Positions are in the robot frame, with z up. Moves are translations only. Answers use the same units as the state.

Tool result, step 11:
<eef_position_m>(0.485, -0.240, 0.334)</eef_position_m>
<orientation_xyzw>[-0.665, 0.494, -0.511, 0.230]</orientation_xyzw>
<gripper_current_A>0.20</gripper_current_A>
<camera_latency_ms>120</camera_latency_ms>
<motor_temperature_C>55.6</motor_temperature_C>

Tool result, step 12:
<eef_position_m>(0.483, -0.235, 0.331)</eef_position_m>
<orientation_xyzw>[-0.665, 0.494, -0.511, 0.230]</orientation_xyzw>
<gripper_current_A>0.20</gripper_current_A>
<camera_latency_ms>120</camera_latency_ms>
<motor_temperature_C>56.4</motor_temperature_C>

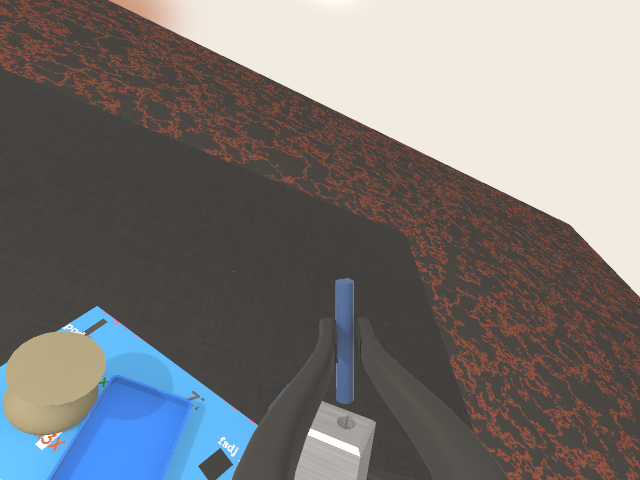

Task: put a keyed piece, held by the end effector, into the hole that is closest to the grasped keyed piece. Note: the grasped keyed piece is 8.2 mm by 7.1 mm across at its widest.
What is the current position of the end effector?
(0.483, -0.235, 0.331)
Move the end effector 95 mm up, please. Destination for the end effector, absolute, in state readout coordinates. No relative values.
(0.483, -0.235, 0.426)
